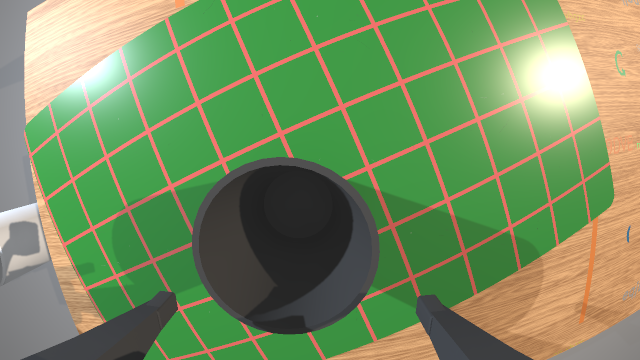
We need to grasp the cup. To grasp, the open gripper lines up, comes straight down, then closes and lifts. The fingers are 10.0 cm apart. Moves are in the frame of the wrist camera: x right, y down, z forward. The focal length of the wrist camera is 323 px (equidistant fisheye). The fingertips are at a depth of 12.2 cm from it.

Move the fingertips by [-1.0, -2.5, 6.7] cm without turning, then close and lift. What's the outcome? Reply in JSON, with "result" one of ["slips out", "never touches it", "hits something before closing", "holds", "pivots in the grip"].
{"result": "holds"}
